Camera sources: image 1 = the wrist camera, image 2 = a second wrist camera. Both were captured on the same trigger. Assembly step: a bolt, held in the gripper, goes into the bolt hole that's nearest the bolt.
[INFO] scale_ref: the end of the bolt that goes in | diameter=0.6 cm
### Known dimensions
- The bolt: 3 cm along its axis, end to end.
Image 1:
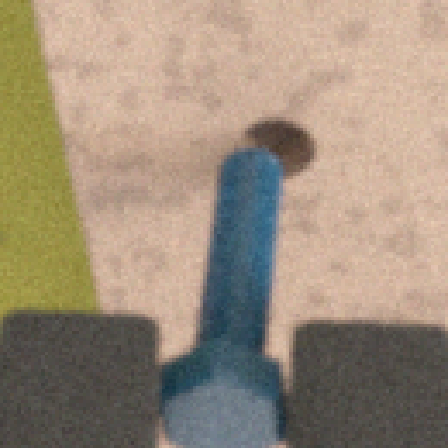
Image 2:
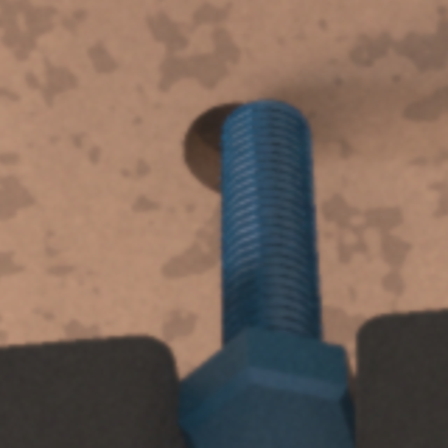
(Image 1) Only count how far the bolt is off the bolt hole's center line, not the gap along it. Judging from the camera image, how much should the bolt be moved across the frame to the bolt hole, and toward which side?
2 mm toward the right
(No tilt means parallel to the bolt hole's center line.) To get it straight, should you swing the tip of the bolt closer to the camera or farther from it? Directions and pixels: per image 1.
closer
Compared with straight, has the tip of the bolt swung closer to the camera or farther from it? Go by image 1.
farther
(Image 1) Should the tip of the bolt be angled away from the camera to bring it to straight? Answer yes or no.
no
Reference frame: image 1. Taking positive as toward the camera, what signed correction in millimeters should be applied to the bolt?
+2 mm
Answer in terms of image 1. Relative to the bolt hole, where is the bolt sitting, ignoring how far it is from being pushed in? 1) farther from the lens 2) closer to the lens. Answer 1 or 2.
1
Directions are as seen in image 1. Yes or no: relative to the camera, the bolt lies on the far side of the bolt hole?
Yes
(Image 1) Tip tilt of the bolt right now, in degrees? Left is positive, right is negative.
-3°
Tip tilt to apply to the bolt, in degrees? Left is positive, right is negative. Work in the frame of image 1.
+3°
